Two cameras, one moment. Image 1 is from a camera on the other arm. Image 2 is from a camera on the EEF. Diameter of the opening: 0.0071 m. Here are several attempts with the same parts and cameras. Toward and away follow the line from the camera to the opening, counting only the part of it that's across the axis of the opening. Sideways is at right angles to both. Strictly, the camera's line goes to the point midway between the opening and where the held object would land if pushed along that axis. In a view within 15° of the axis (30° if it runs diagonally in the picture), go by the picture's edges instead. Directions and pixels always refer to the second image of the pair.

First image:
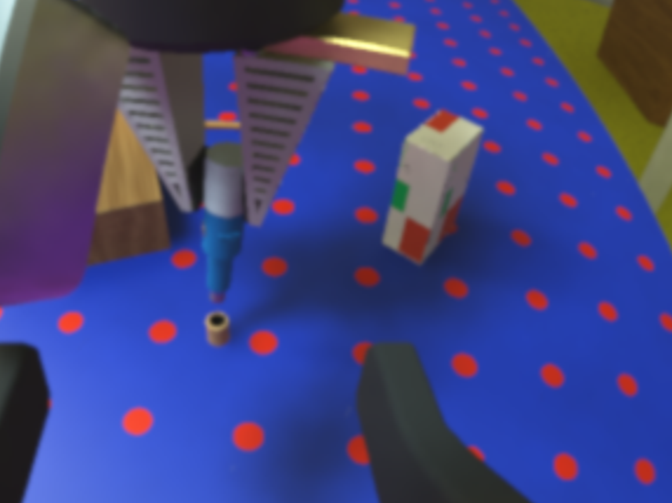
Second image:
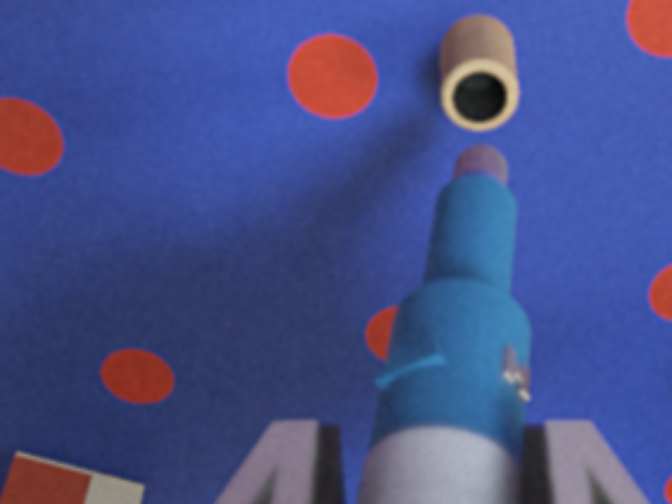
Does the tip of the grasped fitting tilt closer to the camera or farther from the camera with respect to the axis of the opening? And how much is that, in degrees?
Closer, 4°
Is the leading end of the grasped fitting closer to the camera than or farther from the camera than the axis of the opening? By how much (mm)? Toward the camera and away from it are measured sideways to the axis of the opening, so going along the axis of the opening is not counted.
Farther, 2 mm
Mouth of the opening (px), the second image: (479, 97)
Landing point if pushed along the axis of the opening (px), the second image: (478, 111)

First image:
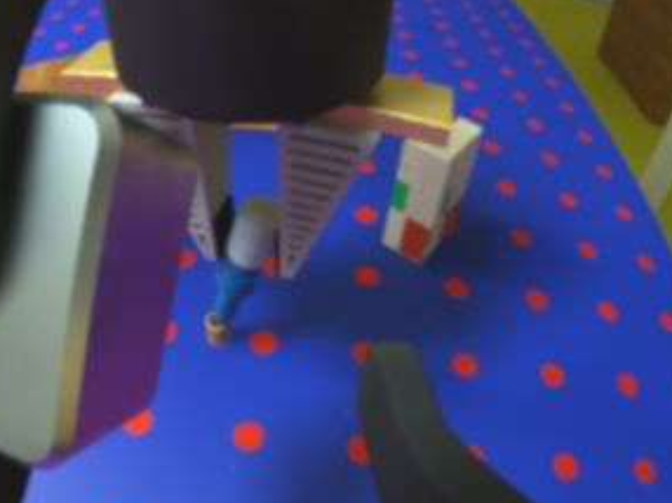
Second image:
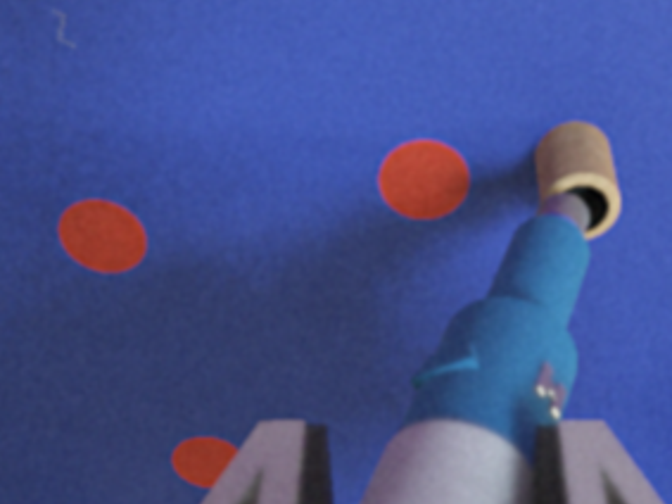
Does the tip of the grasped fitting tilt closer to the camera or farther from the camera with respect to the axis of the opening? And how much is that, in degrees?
Farther, 6°
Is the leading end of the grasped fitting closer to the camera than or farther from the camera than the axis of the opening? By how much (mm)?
Closer, 1 mm
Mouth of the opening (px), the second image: (581, 209)
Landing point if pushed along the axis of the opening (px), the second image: (563, 202)

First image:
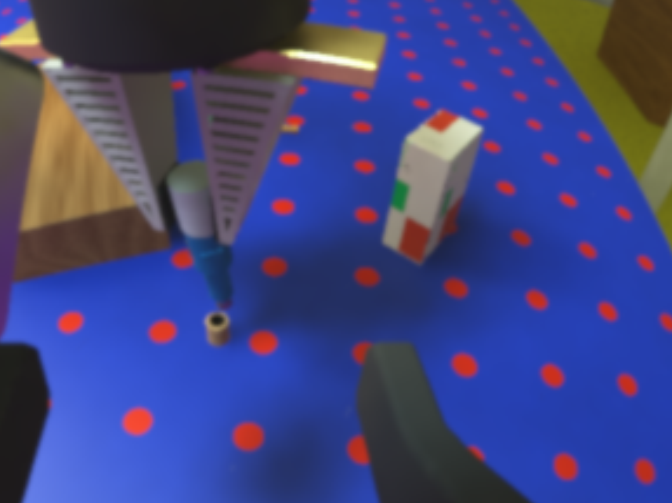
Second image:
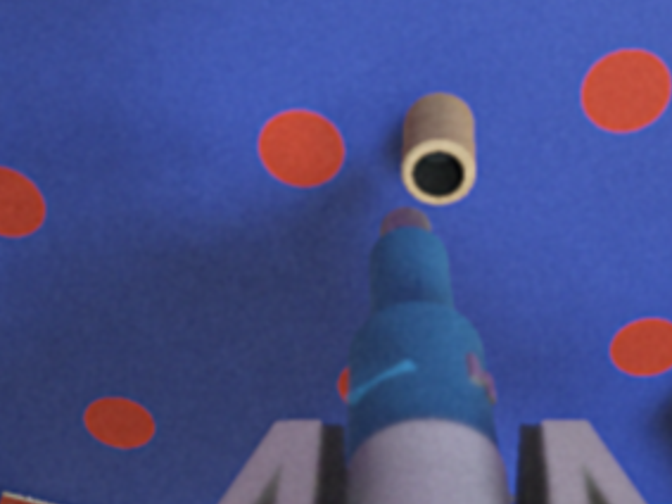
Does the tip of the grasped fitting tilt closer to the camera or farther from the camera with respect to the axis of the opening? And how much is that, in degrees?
Farther, 6°
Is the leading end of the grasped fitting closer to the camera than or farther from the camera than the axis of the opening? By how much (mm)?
0 mm
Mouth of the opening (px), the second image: (438, 174)
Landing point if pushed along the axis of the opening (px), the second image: (407, 175)

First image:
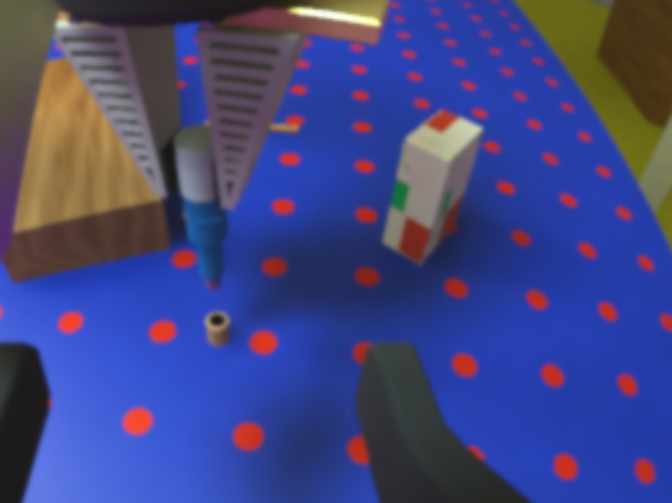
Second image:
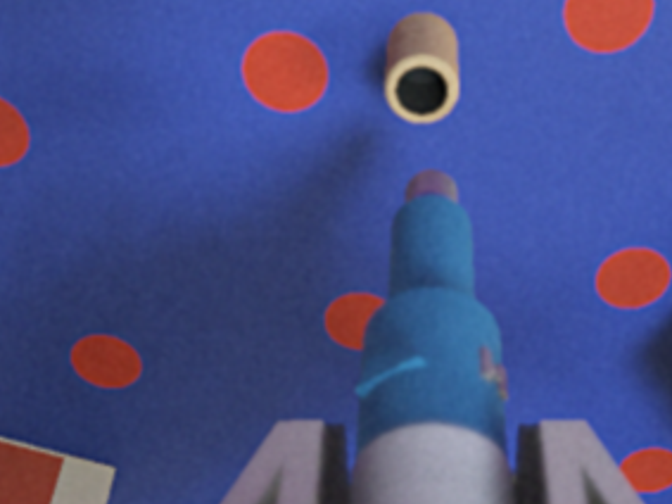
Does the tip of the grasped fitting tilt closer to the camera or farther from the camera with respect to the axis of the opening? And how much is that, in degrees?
0°
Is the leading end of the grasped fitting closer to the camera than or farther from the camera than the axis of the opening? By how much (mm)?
Farther, 2 mm
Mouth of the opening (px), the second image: (421, 91)
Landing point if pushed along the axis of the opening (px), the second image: (430, 108)

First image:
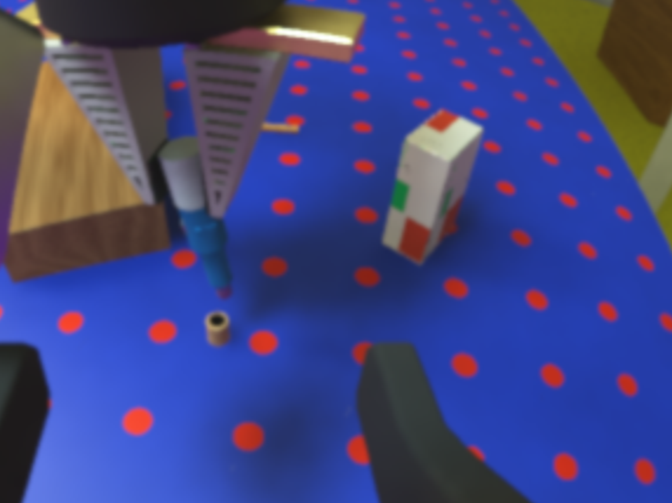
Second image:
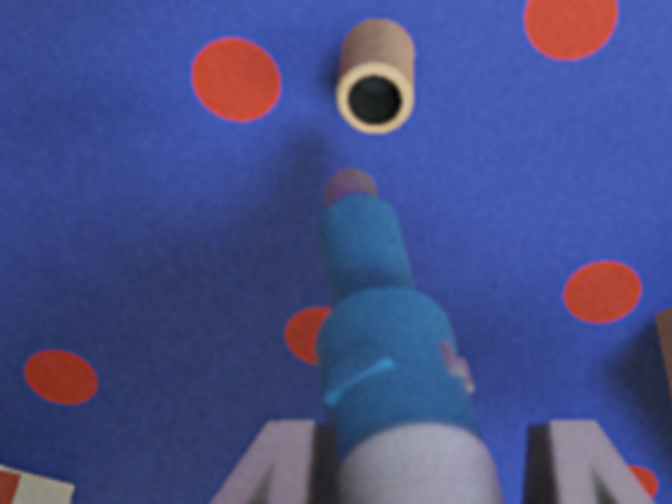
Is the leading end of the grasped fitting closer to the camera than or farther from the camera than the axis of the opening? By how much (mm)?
Farther, 4 mm
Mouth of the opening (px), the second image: (374, 100)
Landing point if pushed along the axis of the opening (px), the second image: (353, 130)

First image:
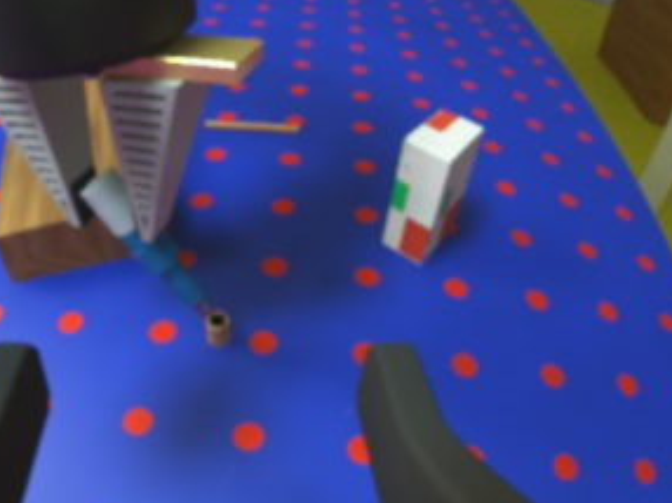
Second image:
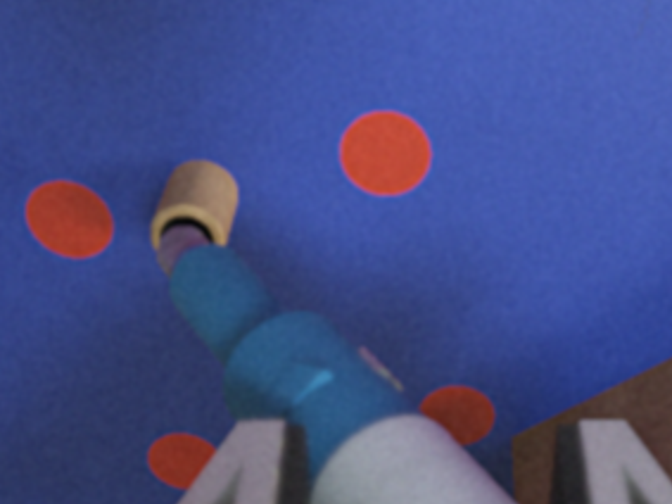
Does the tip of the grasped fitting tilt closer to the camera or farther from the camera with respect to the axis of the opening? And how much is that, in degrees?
Farther, 14°
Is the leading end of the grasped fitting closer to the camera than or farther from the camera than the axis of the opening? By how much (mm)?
Closer, 5 mm
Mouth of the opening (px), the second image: (187, 239)
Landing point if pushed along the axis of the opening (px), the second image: (192, 204)
